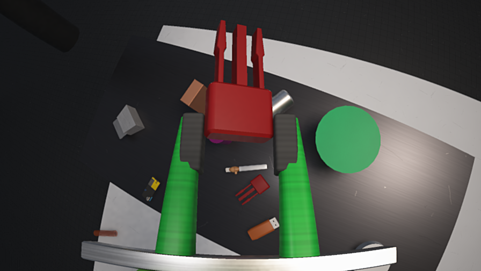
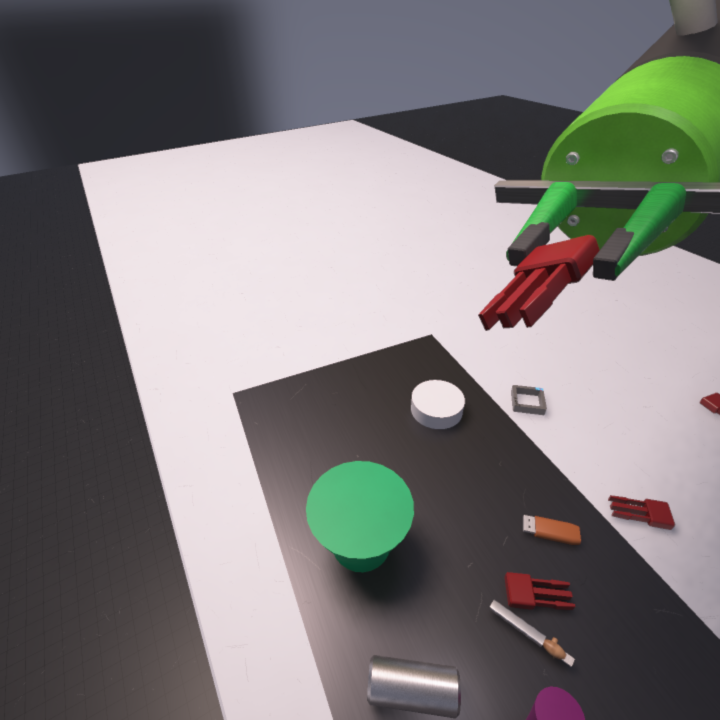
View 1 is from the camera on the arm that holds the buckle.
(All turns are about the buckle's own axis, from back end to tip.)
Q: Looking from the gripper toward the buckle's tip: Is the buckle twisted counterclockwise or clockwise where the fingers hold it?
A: Clockwise
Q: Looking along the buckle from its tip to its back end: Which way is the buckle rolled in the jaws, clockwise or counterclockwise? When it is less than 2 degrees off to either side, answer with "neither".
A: Counterclockwise
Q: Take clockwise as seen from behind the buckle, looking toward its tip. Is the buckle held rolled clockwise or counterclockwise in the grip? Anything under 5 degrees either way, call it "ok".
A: Clockwise
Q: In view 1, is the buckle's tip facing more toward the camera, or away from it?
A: Away
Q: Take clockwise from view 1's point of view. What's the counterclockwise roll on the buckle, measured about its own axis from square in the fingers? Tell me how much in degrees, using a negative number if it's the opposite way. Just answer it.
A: -20
